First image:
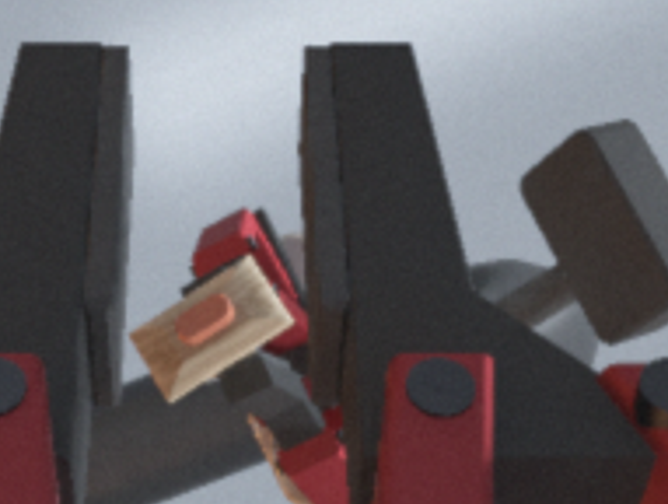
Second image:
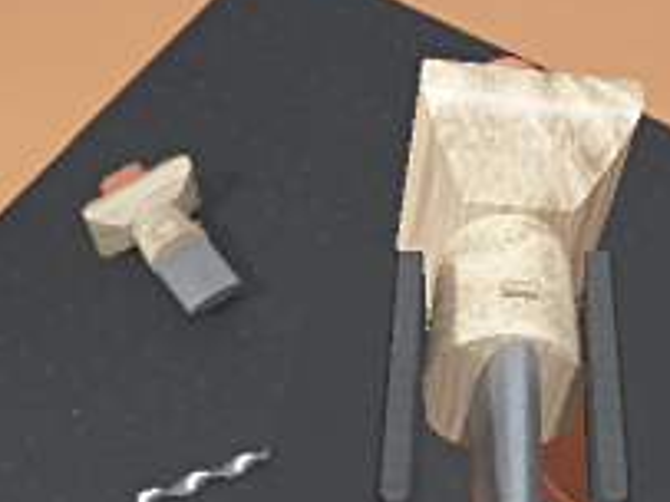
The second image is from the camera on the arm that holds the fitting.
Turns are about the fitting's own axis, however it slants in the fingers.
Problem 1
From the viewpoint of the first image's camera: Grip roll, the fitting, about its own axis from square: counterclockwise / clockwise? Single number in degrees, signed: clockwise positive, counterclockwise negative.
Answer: -9
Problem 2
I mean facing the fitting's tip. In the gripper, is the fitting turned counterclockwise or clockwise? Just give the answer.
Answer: counterclockwise
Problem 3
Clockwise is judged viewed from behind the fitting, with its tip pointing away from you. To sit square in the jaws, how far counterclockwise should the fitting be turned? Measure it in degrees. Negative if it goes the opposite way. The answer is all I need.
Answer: 9
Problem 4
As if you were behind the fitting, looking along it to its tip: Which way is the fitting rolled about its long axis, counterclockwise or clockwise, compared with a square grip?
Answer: clockwise
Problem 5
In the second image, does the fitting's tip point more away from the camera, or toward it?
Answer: away
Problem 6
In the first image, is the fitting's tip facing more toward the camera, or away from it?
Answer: toward
